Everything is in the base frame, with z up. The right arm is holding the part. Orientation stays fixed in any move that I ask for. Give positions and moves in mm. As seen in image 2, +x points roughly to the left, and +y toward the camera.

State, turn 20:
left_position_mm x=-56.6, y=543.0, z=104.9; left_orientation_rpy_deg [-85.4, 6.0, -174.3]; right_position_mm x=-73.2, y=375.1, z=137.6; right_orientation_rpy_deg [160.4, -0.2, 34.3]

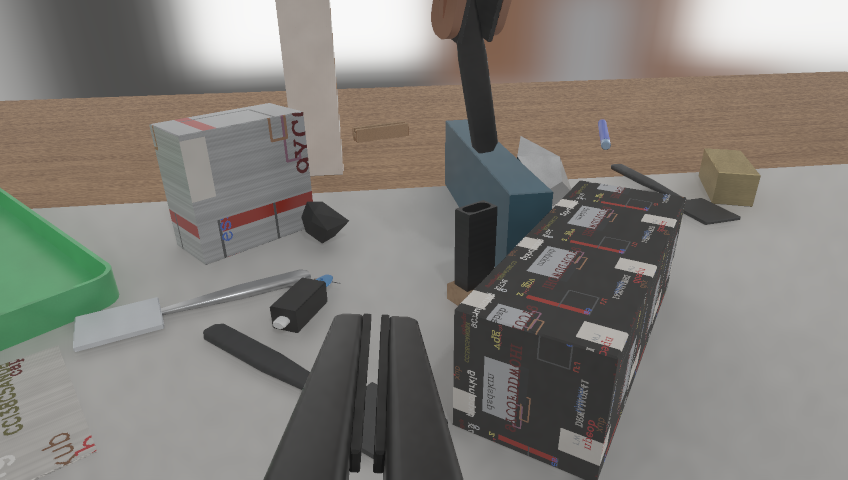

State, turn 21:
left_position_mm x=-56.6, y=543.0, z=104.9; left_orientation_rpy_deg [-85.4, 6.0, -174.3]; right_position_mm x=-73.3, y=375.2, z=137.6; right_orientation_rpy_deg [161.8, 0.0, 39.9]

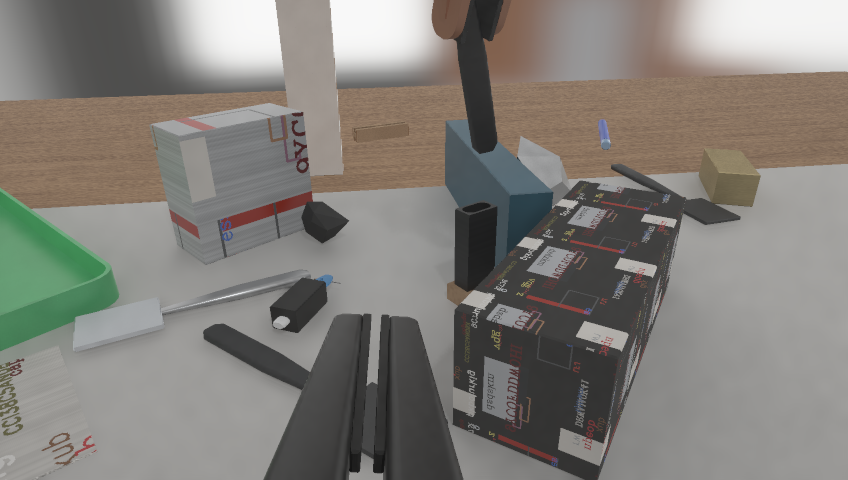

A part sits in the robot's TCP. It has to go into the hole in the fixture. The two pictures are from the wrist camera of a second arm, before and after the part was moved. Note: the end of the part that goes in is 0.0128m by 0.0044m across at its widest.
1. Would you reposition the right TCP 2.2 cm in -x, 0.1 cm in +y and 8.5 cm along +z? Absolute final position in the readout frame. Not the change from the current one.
x=-95.3, y=376.2, z=222.6

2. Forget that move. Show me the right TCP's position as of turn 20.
x=-73.2, y=375.1, z=137.6
